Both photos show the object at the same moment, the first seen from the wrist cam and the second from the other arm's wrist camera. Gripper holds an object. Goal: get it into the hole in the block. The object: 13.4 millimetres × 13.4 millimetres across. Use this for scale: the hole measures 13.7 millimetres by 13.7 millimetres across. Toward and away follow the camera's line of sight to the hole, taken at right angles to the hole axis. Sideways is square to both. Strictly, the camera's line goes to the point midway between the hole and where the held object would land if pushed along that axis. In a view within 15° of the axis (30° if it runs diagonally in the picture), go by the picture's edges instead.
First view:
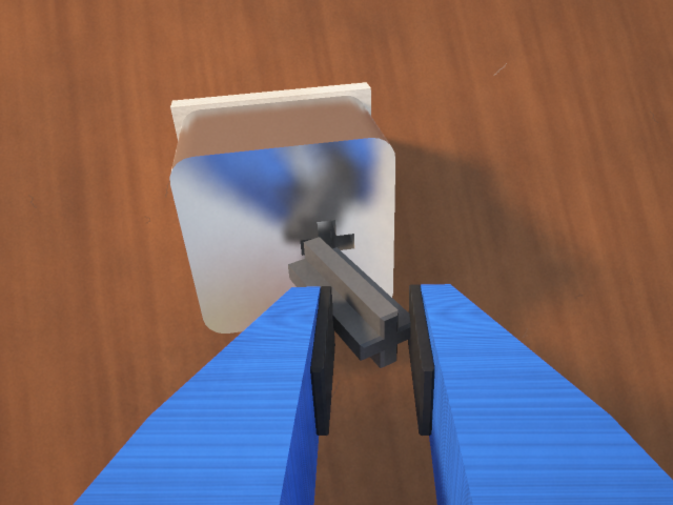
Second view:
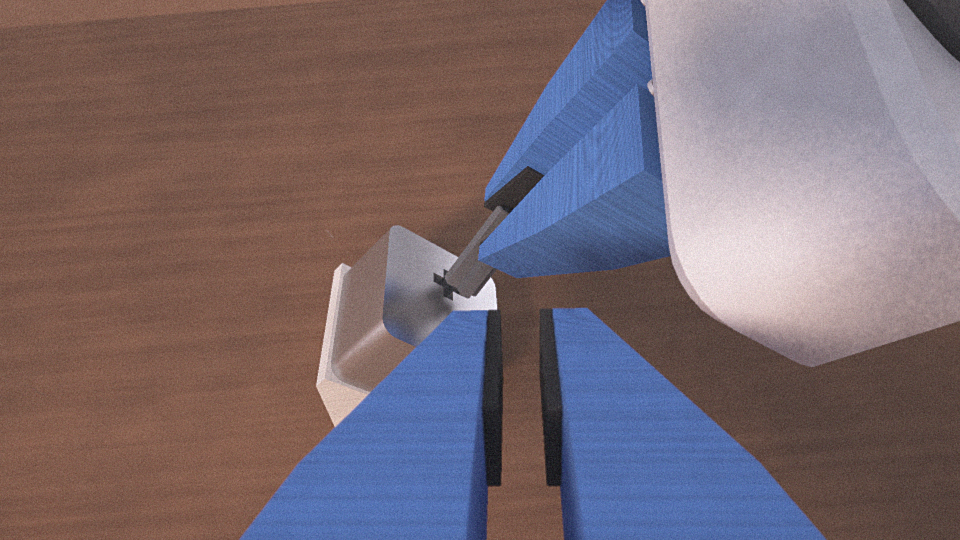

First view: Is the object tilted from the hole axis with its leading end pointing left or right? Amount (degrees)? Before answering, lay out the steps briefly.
Leading end at (312, 261)
30 mm back along its center line: (380, 331)
If it were straight, that would be at (331, 346)
The difference has a component of 51.1 px right
At about 4.99 px/mm, that's 51.1 / 4.99 = 10.2 mm
Its tail end leans asin(10.2 / 30) = 20° that way, so its leading end points left
=> left, 20°

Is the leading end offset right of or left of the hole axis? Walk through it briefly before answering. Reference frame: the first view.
Leading end at (312, 261), hole at (327, 244)
Gap along the axis ≈ 5.3 mm
Pushed straight in, it lands at (309, 250)
Its miss has a component of 18.9 px left
Scale that way ≈ 3.95 px/mm
Offset = 18.9 / 3.95 = 4.8 mm
=> left
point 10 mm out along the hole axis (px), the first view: (334, 266)
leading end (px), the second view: (459, 287)
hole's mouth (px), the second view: (448, 284)
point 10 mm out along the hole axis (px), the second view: (465, 270)
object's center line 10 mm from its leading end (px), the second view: (475, 266)
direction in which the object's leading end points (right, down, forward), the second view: [-0.59, 0.76, 0.28]
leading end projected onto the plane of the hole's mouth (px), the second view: (450, 295)
